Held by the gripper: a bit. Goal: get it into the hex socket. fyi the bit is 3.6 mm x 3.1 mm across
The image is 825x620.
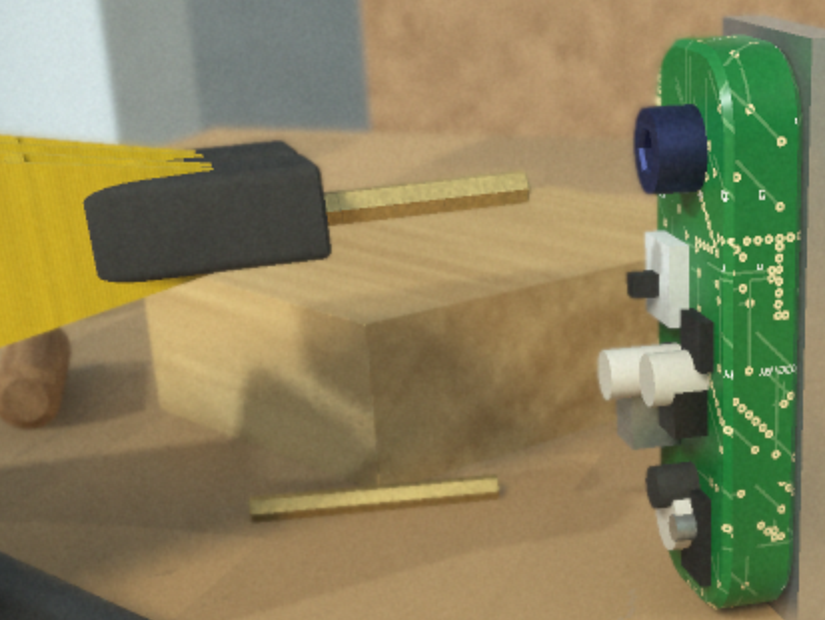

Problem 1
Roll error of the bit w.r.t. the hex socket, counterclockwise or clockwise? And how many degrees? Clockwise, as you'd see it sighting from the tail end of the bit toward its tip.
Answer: counterclockwise, 1°

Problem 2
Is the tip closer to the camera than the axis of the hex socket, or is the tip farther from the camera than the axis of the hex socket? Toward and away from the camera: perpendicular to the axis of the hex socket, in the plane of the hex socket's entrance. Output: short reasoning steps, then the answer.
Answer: Tip at (526, 186), hex socket at (645, 151)
Gap along the axis ≈ 12.4 mm
Pushed straight in, it lands at (639, 178)
Its miss has a component of 8.4 px farther from the camera
Scale that way ≈ 2.84 px/mm
Offset = 8.4 / 2.84 = 3.0 mm
Answer: farther

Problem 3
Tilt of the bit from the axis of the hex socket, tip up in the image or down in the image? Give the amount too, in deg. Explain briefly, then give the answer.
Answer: Tip at (526, 186)
10 mm back along its center line: (432, 196)
If it were straight, that would be at (431, 192)
The difference has a component of 4.4 px down in the image
At about 10.16 px/mm, that's 4.4 / 10.16 = 0.4 mm
Its tail end leans asin(0.4 / 10) = 2° that way, so its tip points up in the image
Answer: up, 2°

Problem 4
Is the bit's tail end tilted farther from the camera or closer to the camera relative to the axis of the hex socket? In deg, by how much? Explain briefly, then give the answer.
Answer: Tip at (526, 186)
10 mm back along its center line: (432, 196)
If it were straight, that would be at (431, 192)
The difference has a component of 0.7 px closer to the camera
At about 1.83 px/mm, that's 0.7 / 1.83 = 0.4 mm
Its tail end leans asin(0.4 / 10) = 2° that way, so its tip points farther from the camera
Answer: closer, 2°
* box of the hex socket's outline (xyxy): [640, 131, 651, 170]
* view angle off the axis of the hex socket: 72°
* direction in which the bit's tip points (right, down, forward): [0.93, -0.20, 0.31]
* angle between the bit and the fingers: 0°
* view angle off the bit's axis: 74°
